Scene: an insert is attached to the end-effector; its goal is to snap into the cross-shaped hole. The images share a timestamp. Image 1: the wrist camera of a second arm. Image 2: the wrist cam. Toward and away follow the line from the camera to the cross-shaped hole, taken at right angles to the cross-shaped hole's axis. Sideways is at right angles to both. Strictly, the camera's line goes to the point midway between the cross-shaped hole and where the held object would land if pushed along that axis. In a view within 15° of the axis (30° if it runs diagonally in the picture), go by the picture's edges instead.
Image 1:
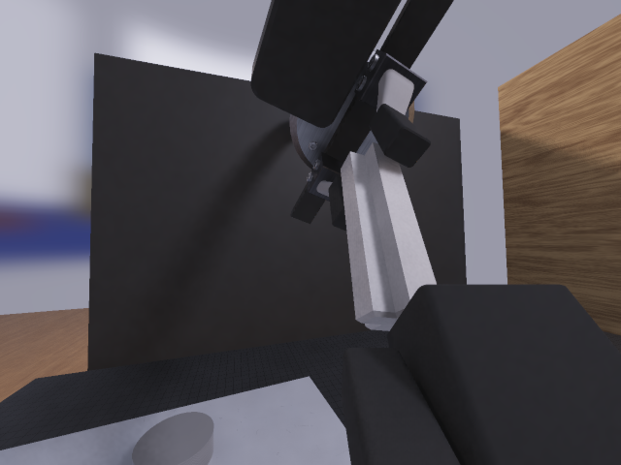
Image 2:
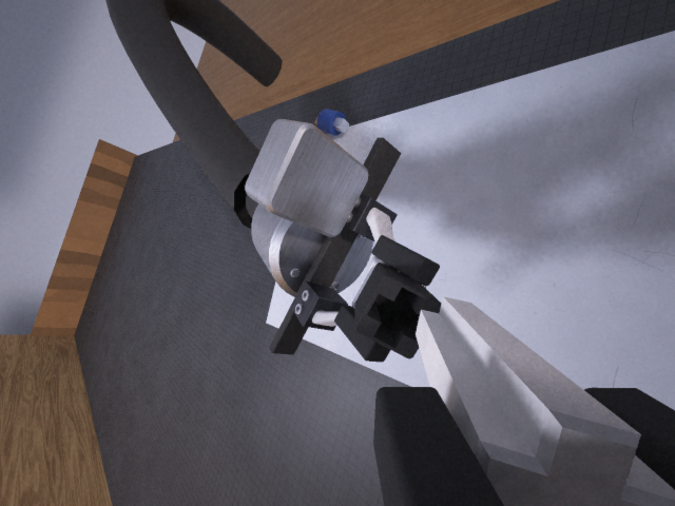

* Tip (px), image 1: [401, 322]
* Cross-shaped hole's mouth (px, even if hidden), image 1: [459, 314]
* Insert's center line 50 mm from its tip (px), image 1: [371, 177]
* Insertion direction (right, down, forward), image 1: [0.00, 0.74, -0.68]
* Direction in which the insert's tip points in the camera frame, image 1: [0.00, 0.83, -0.56]
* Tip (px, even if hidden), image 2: [449, 328]
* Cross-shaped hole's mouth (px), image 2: [398, 318]
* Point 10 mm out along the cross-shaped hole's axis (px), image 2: [404, 330]
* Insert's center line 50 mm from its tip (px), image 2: [538, 460]
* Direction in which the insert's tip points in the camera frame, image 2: [0.20, -0.05, 0.98]
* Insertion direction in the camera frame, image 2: [0.06, -0.12, 0.99]
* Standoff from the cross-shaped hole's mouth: 4.1 mm
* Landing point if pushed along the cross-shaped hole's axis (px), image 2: [444, 323]
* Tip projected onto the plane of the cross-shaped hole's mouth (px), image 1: [405, 340]
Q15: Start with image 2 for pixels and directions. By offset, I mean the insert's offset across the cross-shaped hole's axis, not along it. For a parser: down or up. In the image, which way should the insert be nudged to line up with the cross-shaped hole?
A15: up
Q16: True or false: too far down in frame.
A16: True
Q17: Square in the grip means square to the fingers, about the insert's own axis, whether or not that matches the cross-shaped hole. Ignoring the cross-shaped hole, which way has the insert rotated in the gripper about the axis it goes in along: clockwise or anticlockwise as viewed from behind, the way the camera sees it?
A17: clockwise
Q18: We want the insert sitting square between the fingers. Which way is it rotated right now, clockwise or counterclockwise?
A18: Right now it's rotated clockwise, by 9°.
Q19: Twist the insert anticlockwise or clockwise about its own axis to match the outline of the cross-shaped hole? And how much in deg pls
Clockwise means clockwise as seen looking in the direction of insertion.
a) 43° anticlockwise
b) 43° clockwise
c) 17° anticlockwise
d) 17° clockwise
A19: d
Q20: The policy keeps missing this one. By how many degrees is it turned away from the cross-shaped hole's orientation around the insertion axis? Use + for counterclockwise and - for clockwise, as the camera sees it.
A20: 17°
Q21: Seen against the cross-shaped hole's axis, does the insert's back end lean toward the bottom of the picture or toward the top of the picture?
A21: Up
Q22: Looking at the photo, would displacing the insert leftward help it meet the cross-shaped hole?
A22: Yes
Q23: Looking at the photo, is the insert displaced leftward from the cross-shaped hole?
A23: No
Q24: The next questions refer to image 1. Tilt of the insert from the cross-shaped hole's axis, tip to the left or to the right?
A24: Left
